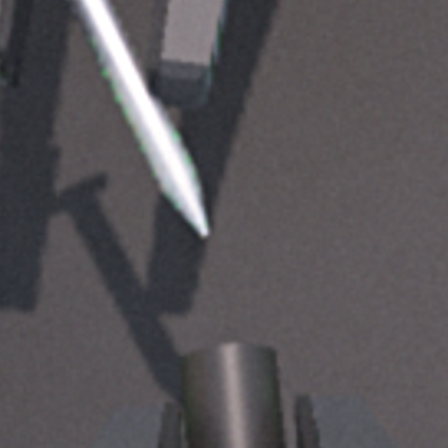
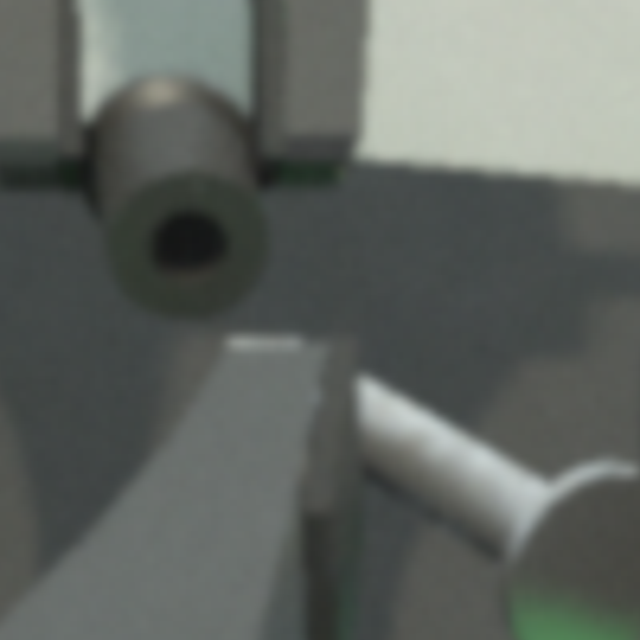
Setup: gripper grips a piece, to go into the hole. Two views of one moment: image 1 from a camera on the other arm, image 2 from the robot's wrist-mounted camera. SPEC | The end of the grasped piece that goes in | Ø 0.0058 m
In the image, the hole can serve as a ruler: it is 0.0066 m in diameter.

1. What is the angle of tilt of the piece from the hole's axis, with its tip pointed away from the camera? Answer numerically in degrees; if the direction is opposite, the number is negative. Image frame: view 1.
6

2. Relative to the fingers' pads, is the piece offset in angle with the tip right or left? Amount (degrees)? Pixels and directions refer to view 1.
Right, 32°

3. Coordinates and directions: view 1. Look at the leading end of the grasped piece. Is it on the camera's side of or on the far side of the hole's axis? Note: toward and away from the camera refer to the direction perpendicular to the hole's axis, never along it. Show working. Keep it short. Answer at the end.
View 1: tip at (205, 235), hole at (227, 357)
View 2: tip at (230, 345), hole at (189, 246)
Let g be the gap along the axis, d the offset away from view 1's camera, and s the offset to the right in view 1
s ≈ -1.4 mm
In view 1 it looks 17.7 mm out along the axis: 0.97 g - 0.26 d = 17.7
In view 2 it looks 8.1 mm out along the axis: 0.38 g + 0.9 d - 0.21 s = 8.1
Solving: g = 18.5 mm, d = 0.9 mm
Answer: Far side

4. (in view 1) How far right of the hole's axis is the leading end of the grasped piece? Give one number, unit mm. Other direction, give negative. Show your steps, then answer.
Tip at (205, 235), hole at (227, 357)
Gap along the axis ≈ 18.5 mm
Pushed straight in, it lands at (217, 360)
Its miss has a component of 10.4 px left
Scale that way ≈ 7.27 px/mm
Offset = 10.4 / 7.27 = 1.4 mm
Answer: -1.4

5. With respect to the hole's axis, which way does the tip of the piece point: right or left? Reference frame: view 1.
Right

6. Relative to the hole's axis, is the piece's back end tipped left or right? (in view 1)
Left
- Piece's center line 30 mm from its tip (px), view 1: (117, 57)
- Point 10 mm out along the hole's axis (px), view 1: (221, 289)
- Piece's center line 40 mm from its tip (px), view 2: (513, 519)
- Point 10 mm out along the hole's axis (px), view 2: (201, 292)
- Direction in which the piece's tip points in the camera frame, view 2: [-0.58, -0.20, 0.79]
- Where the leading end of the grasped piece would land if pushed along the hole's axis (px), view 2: (206, 256)
